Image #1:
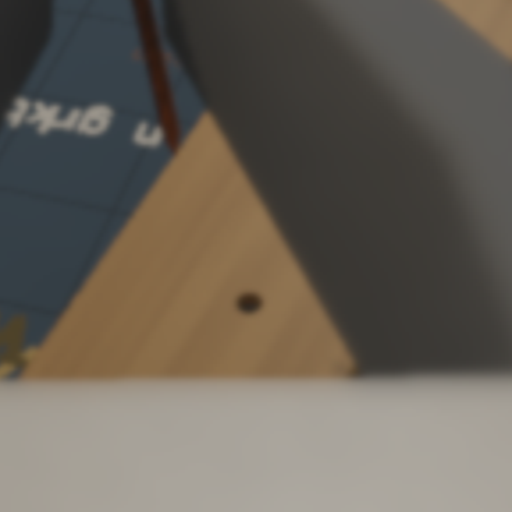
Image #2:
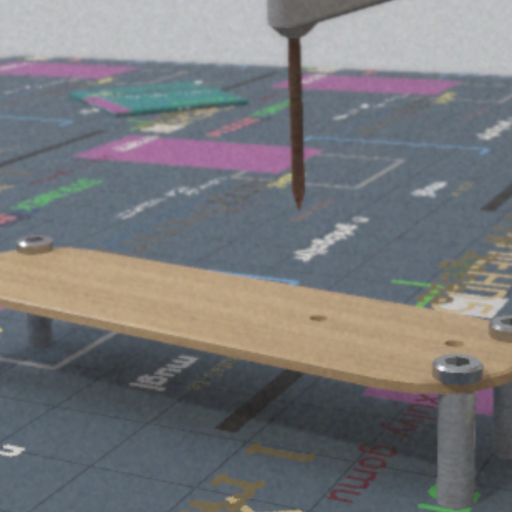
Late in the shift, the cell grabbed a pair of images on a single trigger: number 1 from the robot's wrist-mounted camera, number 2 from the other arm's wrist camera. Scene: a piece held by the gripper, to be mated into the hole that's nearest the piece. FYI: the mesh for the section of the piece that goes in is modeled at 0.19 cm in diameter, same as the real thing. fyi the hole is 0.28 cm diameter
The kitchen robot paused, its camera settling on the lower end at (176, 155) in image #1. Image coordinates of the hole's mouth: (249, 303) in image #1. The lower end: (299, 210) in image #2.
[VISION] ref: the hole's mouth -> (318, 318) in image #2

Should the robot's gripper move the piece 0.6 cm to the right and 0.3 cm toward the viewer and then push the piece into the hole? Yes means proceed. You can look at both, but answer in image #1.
No. Swing the piece's upper end 6 deg to the right, pivoting on its lower end. Then make that move, and guide it straight in.
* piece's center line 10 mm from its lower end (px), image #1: (158, 78)
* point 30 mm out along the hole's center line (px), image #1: (233, 79)
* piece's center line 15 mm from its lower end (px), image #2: (296, 110)
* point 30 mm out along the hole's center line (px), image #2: (317, 124)
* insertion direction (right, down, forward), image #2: [0.03, 0.98, 0.21]
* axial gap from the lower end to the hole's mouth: 1.8 cm
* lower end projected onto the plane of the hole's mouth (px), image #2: (300, 331)
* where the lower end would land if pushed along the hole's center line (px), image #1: (188, 287)

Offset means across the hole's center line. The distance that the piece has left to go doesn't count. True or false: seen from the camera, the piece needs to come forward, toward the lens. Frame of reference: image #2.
False

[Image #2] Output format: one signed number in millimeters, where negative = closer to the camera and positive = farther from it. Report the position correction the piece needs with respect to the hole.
6

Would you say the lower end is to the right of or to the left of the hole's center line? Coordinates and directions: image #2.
left
